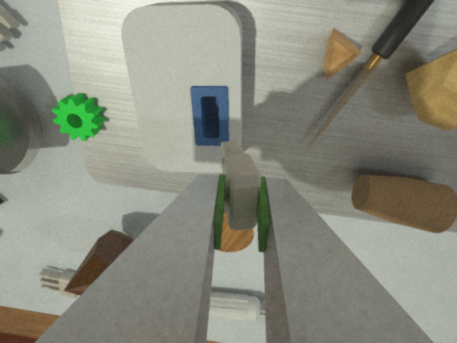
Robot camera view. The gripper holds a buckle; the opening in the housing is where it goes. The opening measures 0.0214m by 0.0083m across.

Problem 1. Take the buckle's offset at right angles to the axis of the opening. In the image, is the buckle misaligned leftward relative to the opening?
No
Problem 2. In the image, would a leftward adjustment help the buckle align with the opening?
Yes
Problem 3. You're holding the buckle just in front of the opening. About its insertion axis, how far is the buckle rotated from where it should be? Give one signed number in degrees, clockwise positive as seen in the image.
+3°
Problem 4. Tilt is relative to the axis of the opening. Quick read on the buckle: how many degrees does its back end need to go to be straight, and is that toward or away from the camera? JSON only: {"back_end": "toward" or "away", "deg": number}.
{"back_end": "away", "deg": 6}
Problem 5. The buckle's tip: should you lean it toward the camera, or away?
toward
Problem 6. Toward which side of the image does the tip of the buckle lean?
Left
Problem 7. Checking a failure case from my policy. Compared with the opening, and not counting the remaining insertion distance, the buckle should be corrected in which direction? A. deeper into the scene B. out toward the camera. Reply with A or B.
B
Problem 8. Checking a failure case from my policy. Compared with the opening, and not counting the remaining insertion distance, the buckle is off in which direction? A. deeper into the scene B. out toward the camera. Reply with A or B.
A
